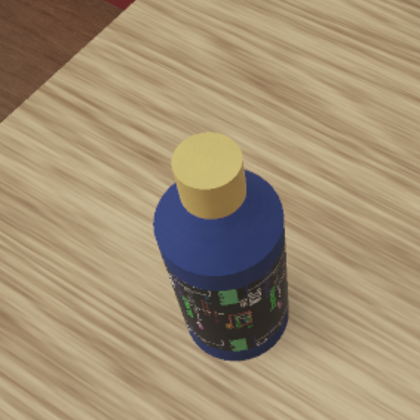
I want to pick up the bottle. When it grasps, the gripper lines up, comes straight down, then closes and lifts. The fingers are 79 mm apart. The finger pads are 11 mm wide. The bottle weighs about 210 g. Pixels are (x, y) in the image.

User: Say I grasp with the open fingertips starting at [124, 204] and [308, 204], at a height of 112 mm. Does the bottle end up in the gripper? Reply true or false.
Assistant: true
